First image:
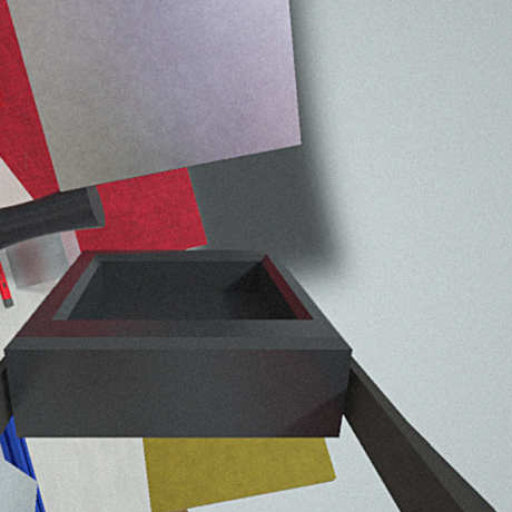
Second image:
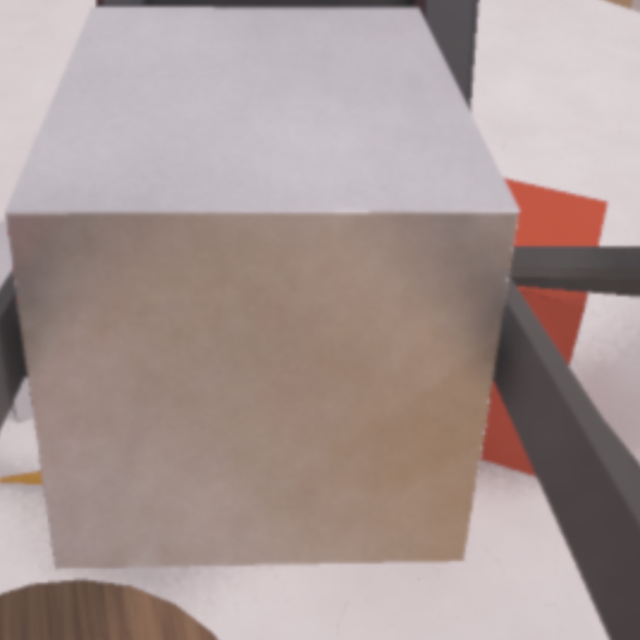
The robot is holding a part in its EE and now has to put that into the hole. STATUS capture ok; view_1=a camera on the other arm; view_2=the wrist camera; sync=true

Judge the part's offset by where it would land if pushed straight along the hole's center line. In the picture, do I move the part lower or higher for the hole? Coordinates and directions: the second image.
Move it higher in the picture.
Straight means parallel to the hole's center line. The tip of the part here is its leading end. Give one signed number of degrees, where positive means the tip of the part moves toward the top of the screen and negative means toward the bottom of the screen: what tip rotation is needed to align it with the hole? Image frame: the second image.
-11
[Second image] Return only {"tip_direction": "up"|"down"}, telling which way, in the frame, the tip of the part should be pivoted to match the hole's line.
{"tip_direction": "down"}
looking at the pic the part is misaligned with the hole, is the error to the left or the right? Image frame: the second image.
to the left
